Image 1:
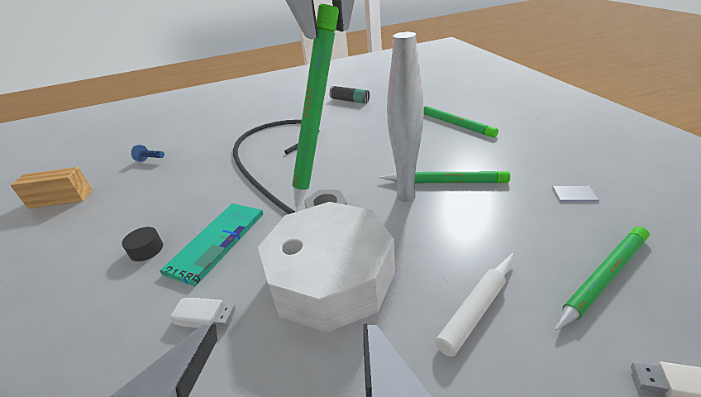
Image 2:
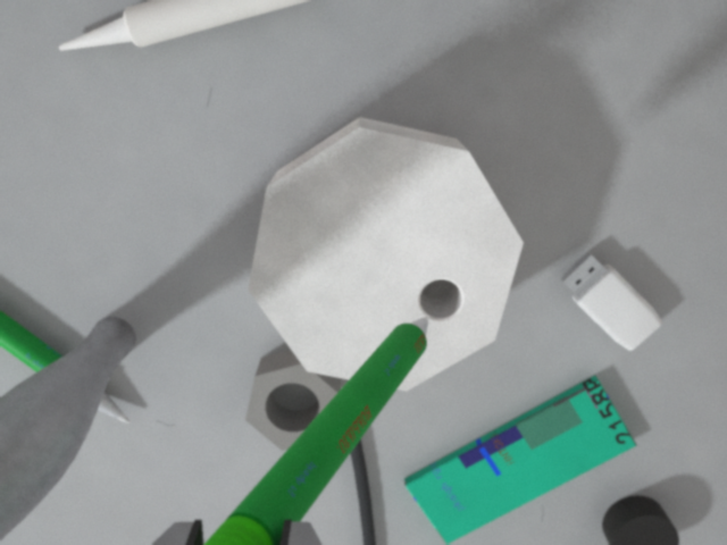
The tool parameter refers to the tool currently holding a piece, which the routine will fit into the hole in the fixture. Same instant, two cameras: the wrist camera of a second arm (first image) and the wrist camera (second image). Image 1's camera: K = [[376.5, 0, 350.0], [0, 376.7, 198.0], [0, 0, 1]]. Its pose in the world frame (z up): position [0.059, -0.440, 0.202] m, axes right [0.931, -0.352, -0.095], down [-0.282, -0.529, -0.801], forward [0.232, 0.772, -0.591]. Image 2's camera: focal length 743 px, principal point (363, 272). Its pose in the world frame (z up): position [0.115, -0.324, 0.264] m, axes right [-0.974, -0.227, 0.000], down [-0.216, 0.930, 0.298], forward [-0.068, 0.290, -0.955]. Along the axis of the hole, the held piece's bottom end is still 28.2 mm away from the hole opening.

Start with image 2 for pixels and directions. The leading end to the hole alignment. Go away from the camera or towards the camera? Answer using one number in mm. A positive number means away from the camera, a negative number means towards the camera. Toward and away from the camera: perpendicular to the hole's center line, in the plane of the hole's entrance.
6.2

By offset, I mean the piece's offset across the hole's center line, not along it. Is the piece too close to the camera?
Yes.

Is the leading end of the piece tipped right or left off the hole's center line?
Right

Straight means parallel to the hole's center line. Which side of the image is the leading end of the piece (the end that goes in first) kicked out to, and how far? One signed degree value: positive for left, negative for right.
-20.9°
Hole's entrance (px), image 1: (291, 246)
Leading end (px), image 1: (296, 212)
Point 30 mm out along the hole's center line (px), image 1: (282, 211)
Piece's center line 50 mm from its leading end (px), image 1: (308, 134)
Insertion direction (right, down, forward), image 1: [0.10, 0.80, 0.59]
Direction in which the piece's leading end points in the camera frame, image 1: [-0.20, 0.90, 0.39]
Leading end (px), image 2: (427, 317)
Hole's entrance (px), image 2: (441, 299)
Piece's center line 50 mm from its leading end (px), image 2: (366, 393)
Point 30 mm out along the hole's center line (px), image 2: (451, 333)
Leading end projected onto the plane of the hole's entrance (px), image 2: (420, 287)
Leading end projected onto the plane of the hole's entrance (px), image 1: (304, 245)
